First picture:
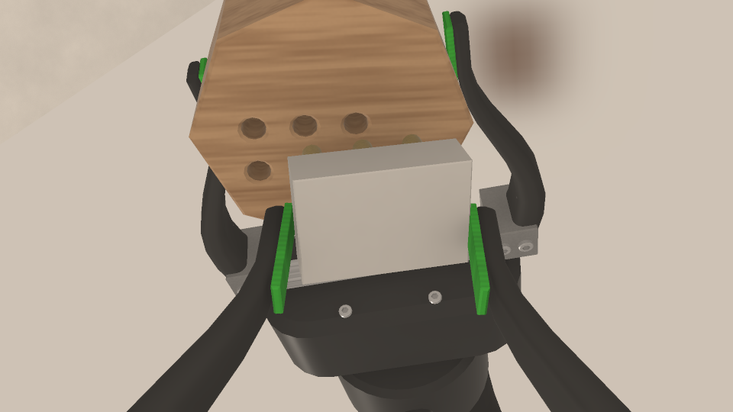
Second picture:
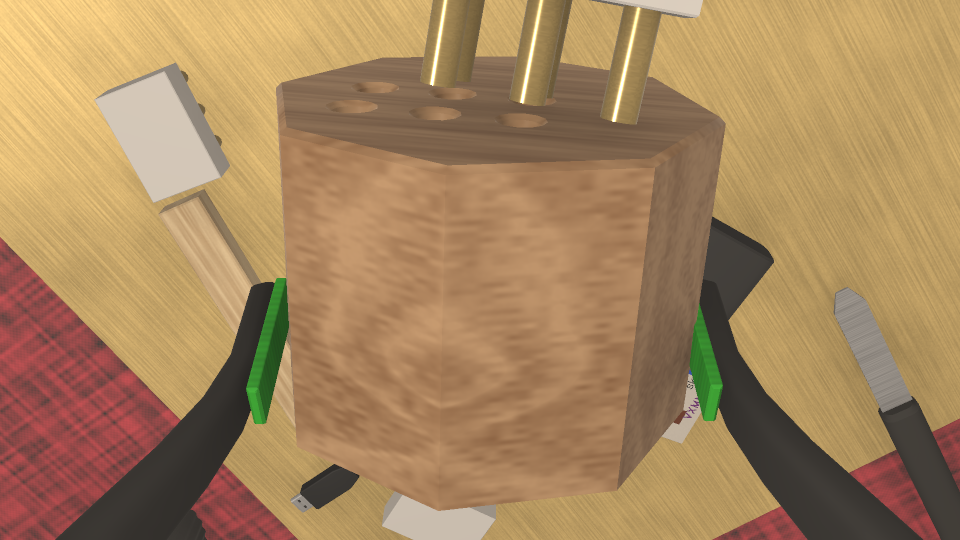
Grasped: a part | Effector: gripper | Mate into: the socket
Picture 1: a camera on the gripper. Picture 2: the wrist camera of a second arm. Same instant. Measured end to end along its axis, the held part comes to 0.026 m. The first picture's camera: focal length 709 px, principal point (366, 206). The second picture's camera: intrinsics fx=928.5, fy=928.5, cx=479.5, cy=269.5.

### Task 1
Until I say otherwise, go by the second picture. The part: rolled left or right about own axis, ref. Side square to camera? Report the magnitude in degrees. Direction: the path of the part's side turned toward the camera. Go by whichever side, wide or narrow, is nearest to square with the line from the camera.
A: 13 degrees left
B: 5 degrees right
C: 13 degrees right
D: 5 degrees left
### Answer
D

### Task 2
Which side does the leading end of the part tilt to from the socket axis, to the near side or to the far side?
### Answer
Near side

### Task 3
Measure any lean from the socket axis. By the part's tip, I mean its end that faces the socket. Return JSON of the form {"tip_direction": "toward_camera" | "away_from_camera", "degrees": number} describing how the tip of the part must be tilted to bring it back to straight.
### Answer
{"tip_direction": "away_from_camera", "degrees": 8}

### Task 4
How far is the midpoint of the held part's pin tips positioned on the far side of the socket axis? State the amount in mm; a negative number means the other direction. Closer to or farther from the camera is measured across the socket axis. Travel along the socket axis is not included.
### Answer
-7.3

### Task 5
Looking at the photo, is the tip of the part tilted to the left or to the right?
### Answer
To the left.

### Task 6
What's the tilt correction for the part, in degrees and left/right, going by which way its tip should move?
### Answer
8° right
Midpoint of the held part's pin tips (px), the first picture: (363, 171)
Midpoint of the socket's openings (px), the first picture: (306, 149)
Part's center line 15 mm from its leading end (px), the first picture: (375, 199)
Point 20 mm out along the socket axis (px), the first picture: (307, 199)
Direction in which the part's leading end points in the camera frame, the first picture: [-0.19, -0.47, 0.86]
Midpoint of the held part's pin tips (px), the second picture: (531, 98)
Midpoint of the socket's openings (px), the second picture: (444, 102)
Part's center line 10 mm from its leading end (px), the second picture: (546, 23)
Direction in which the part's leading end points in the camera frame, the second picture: [-0.18, 0.94, 0.28]
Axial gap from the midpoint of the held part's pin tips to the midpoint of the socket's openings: 2.9 mm
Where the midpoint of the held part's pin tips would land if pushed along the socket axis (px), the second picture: (530, 119)
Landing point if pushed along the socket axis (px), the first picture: (362, 164)
